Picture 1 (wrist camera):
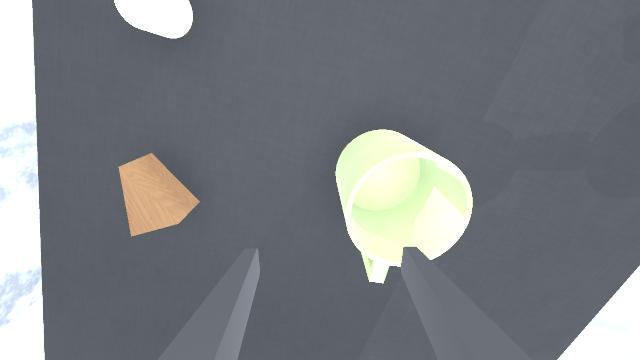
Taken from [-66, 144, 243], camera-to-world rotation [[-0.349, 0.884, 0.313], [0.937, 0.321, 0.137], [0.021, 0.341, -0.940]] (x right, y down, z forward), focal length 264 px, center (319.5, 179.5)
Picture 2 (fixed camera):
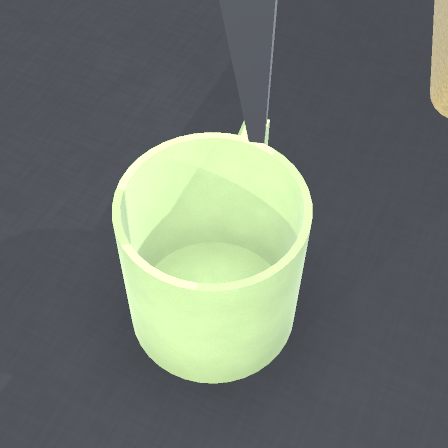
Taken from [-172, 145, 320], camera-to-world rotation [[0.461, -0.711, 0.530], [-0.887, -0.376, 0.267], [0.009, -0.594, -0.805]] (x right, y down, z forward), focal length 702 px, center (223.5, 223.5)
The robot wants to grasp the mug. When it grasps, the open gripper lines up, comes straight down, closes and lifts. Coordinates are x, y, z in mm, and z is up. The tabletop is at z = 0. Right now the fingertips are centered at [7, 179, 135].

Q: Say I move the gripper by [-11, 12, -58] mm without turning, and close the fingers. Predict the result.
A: It's held firmly, and lifts cleanly.

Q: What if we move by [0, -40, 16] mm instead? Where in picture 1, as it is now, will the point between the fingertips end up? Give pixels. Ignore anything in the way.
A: [243, 255]

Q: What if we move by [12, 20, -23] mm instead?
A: [353, 260]
